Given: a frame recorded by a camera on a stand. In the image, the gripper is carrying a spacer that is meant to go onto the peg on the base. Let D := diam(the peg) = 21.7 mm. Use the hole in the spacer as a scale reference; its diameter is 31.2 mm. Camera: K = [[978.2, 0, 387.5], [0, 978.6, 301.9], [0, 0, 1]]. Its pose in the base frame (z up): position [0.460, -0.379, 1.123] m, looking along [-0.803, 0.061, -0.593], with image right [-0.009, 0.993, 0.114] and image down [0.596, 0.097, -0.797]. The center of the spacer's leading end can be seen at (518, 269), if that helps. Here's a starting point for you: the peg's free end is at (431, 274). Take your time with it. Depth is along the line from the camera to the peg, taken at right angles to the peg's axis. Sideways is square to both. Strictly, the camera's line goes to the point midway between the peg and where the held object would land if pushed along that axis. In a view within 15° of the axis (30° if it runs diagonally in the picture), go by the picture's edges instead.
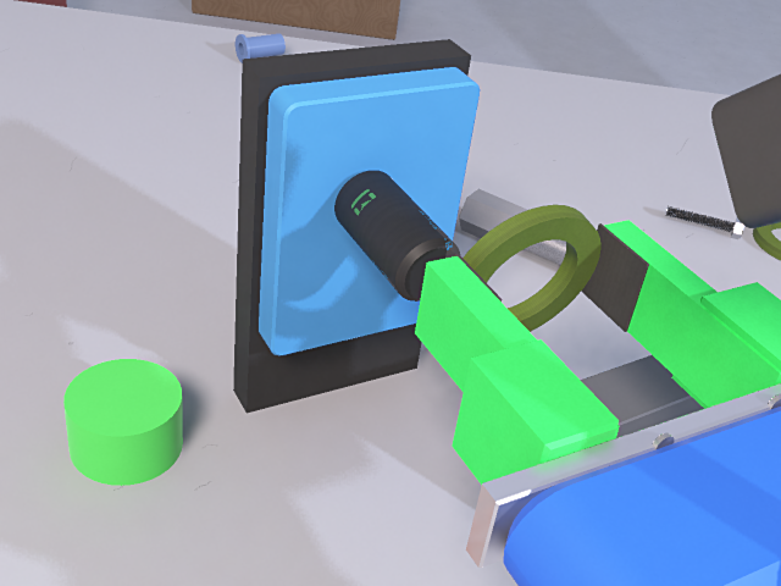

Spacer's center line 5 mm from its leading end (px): (527, 281)
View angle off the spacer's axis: 57 degrees
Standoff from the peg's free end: 17.3 mm
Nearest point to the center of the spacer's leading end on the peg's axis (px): (463, 308)
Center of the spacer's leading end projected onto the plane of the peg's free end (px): (484, 236)
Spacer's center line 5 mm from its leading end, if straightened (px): (528, 279)
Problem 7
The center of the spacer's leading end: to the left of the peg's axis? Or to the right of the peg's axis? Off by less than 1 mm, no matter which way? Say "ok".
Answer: Right
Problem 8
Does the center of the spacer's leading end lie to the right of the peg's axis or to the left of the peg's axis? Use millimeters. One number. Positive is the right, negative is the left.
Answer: 18.4
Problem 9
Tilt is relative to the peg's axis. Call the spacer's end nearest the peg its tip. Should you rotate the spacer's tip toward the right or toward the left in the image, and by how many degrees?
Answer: Toward the left, 6°
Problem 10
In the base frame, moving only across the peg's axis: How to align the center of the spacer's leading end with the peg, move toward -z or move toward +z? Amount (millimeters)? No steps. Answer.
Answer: -z, 9.5 mm
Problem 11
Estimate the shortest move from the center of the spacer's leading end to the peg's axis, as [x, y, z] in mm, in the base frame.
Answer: [7.8, -14.3, -9.5]
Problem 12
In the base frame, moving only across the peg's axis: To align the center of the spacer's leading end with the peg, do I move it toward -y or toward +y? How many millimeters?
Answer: -y, 14.3 mm
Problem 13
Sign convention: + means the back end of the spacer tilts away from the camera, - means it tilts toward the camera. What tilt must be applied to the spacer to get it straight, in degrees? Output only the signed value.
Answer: -6
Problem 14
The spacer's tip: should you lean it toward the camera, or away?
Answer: away
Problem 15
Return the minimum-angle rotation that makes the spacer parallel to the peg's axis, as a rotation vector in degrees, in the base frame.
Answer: [4, -7, 0]
